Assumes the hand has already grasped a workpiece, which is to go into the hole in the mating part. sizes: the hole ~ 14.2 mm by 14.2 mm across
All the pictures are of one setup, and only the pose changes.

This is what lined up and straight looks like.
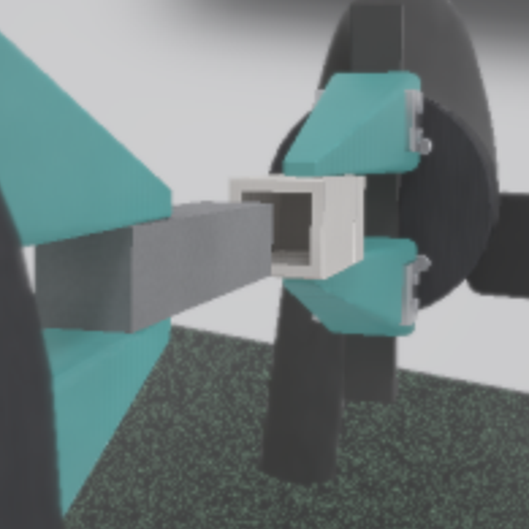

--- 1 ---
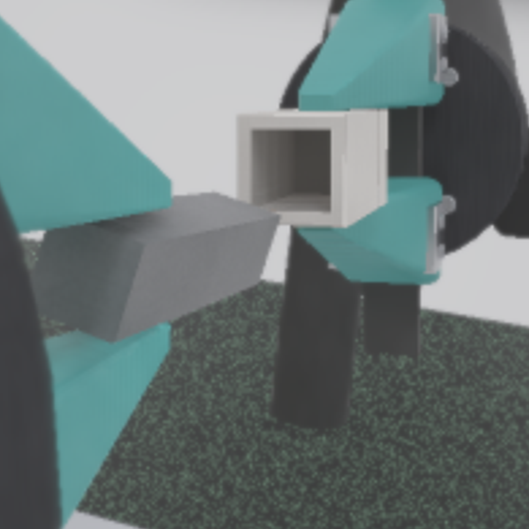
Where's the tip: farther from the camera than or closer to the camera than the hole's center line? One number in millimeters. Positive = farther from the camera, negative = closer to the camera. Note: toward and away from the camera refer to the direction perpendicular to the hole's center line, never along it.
12.5
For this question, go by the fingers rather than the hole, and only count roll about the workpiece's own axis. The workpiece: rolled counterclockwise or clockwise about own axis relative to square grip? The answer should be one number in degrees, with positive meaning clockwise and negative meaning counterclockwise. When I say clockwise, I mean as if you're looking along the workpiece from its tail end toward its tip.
17
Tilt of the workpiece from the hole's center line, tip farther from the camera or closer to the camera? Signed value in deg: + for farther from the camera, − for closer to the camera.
1
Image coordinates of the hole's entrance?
[290, 170]
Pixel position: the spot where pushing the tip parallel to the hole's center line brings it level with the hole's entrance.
[240, 235]
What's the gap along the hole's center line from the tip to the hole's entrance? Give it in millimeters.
Unclear when looking along the axis: probably 0 to 16 mm. A look from the side would help.

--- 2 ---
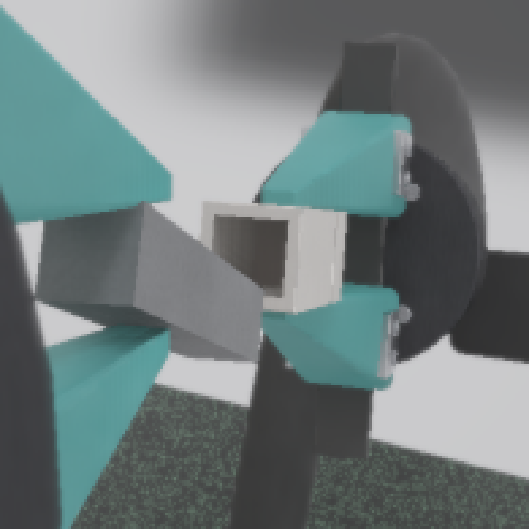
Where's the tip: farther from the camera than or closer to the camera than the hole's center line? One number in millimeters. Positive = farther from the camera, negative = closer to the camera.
2.2
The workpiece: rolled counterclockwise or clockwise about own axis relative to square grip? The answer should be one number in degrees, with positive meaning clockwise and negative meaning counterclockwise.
0
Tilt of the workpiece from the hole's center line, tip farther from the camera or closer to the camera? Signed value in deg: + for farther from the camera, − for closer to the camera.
4
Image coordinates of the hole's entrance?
[248, 256]
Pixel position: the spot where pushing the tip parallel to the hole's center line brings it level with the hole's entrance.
[246, 318]
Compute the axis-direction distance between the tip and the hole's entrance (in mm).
13.4 mm

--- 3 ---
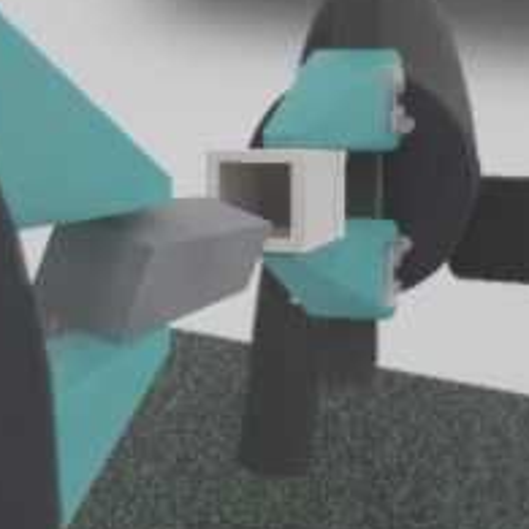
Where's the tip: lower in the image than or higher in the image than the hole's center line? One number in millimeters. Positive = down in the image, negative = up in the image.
6.7
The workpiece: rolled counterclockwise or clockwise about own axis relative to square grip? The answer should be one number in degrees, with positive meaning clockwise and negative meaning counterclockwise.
21
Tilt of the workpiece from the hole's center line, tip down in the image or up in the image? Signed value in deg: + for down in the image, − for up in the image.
1
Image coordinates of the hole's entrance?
[254, 200]
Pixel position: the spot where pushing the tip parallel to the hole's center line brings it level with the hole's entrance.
[253, 235]
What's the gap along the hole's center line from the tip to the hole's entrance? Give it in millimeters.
Unclear when looking along the axis: probably 11 to 33 mm. A look from the side would help.

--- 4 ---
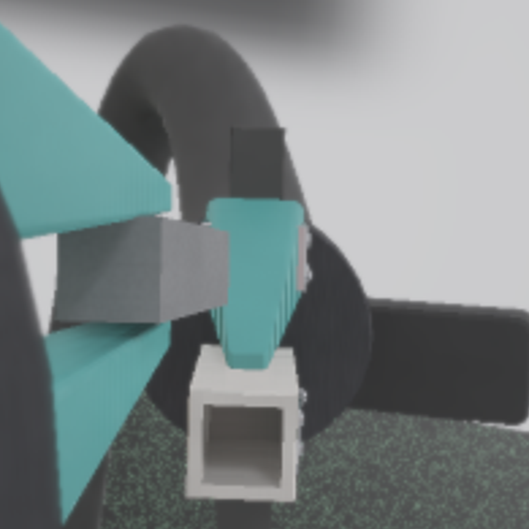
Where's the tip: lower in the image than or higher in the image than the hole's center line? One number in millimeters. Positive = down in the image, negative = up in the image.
-31.7
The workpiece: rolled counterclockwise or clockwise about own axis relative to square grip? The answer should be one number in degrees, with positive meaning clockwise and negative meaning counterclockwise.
0
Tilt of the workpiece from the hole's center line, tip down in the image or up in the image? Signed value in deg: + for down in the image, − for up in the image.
6
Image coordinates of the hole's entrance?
[242, 446]
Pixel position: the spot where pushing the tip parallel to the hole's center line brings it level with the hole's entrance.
[193, 266]
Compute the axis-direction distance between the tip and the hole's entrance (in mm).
1.4 mm

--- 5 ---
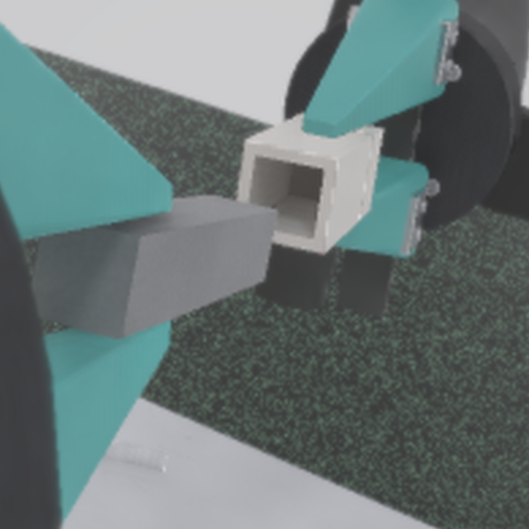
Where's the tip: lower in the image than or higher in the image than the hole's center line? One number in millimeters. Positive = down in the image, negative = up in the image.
1.7
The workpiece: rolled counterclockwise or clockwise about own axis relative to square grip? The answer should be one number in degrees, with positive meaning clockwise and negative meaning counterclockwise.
11
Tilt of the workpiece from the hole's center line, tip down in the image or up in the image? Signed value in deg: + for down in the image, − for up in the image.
9
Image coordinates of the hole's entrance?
[284, 197]
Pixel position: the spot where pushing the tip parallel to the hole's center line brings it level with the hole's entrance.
[281, 205]
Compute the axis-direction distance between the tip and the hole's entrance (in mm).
28.2 mm

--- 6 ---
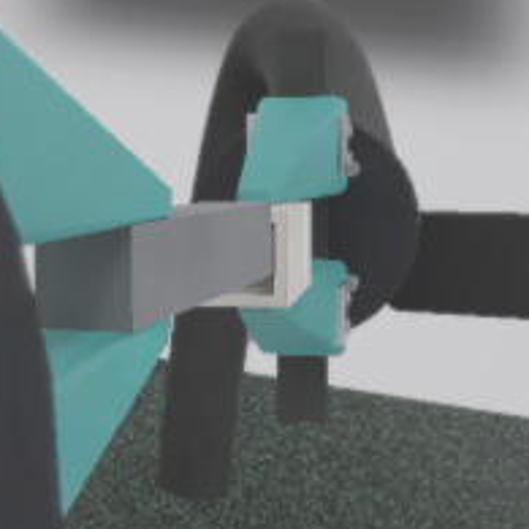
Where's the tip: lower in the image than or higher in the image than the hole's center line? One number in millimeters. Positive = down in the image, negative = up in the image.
-5.9
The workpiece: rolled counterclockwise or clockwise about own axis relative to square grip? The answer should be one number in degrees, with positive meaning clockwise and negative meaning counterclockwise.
-1
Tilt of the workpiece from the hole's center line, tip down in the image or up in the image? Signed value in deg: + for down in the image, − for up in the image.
0
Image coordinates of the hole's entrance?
[238, 258]
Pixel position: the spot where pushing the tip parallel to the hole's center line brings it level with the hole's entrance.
[259, 229]
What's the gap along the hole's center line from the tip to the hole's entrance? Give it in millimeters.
Unclear when looking along the axis: probably 19 to 42 mm. A look from the side would help.

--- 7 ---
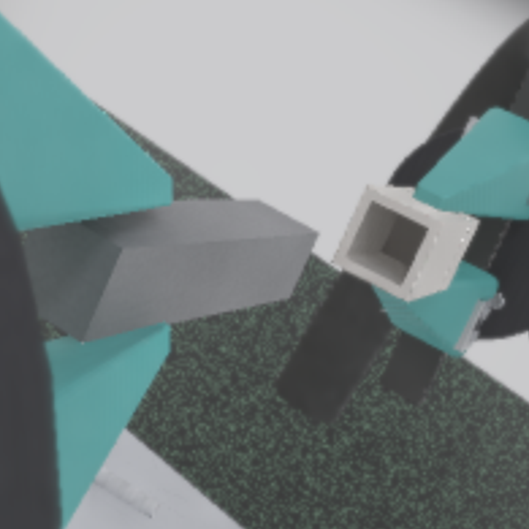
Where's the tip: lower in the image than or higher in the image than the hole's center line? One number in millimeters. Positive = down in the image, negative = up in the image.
-0.8
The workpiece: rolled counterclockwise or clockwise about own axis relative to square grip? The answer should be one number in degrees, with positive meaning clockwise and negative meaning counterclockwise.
25
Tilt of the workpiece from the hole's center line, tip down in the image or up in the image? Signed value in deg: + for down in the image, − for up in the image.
0
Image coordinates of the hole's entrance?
[386, 243]
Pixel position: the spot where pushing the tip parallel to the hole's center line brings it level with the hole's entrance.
[368, 239]
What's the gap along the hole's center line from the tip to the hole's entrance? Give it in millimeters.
Unclear when looking along the axis: probably 52 to 79 mm. A look from the side would help.
